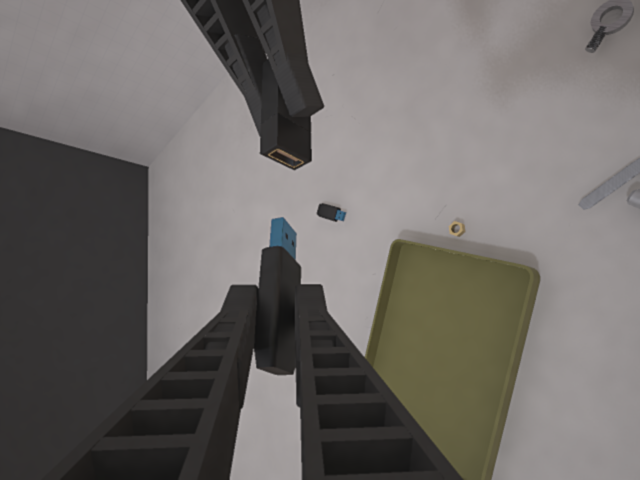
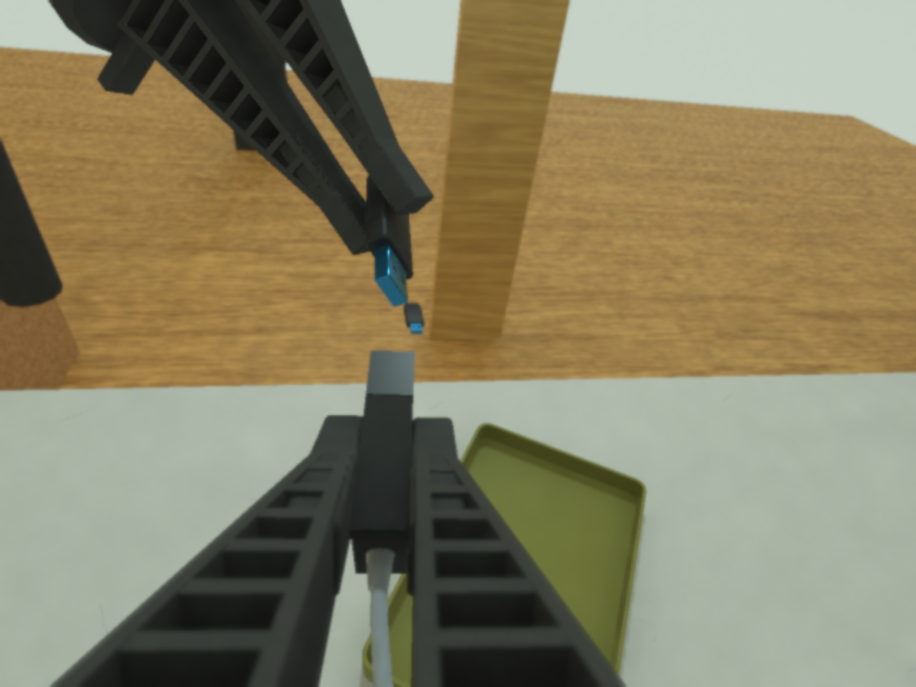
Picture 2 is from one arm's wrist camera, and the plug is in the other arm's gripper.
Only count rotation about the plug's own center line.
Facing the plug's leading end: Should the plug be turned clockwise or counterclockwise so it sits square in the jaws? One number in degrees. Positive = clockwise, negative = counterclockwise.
-22
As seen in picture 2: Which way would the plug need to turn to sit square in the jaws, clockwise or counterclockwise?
Counterclockwise
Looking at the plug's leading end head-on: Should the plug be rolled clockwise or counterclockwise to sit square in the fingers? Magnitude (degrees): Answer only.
Counterclockwise, 22°
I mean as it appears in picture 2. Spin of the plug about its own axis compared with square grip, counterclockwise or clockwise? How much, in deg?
Clockwise, 22°
